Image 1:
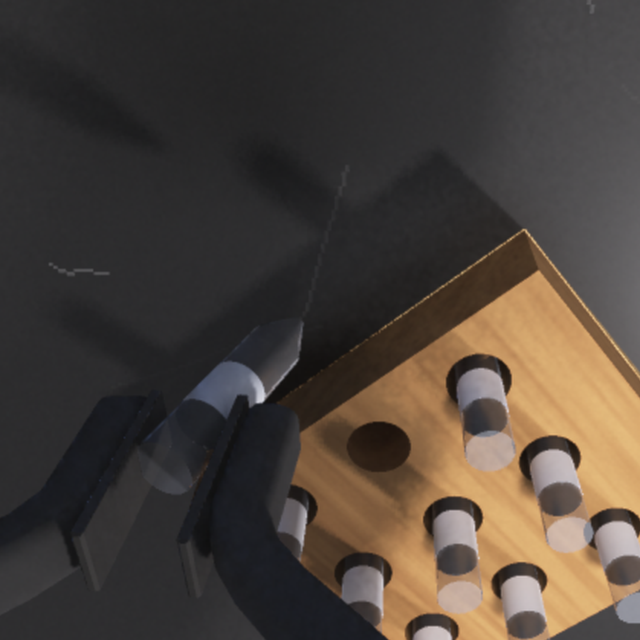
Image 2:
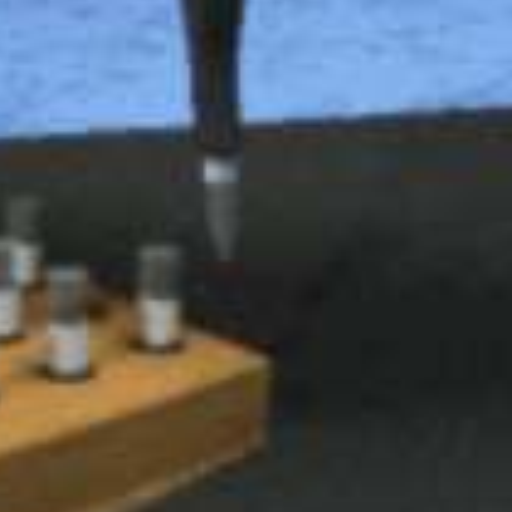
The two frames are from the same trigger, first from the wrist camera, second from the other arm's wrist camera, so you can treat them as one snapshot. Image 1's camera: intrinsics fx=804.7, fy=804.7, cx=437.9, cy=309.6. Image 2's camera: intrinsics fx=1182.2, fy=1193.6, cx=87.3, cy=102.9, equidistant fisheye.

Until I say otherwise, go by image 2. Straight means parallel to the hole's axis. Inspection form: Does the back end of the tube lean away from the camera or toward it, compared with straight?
The back end leans 21° away from the camera.

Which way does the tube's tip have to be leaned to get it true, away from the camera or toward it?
Away
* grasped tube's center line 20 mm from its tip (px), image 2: (221, 171)
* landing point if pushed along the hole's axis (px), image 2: (224, 294)
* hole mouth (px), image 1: (378, 447)
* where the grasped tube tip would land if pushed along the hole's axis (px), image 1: (302, 297)
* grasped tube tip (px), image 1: (297, 322)

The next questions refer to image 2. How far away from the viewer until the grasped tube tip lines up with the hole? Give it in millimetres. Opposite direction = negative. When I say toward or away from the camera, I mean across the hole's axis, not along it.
-14

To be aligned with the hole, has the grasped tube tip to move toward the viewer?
yes
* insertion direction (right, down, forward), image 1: [-0.05, -0.48, 0.88]
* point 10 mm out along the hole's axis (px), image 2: (87, 268)
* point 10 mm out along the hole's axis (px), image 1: (377, 483)
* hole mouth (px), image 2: (86, 312)
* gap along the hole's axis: 8 mm

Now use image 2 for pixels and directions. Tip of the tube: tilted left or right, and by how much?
Right by 4°
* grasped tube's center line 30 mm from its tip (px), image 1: (188, 440)
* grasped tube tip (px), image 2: (226, 260)
